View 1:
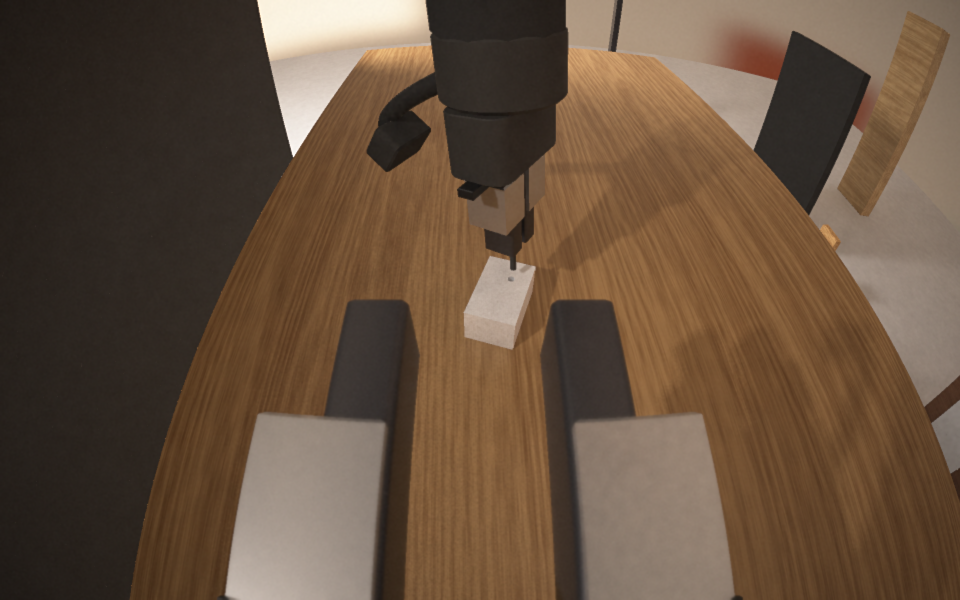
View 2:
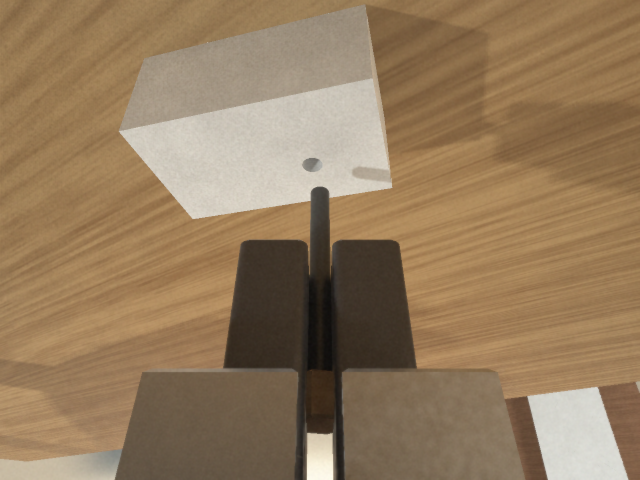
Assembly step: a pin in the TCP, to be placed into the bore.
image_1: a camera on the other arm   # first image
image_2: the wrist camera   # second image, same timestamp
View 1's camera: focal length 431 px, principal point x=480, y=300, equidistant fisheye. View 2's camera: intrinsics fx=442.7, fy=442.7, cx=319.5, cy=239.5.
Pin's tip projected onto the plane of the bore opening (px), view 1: x=512, y=277
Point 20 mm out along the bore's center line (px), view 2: x=311, y=228
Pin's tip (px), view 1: x=513, y=268
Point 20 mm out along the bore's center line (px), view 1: x=512, y=259
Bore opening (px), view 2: x=312, y=165
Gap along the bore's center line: 9.3 mm
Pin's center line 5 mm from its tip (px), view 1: x=513, y=263
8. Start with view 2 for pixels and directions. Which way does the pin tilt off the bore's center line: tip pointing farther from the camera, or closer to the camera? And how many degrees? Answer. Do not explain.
Farther, 5.5°
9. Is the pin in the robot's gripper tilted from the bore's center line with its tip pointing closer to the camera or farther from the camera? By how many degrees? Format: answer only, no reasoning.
Farther, 5.5°
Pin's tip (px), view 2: x=319, y=193
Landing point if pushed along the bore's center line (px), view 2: x=320, y=165
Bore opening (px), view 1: x=511, y=279
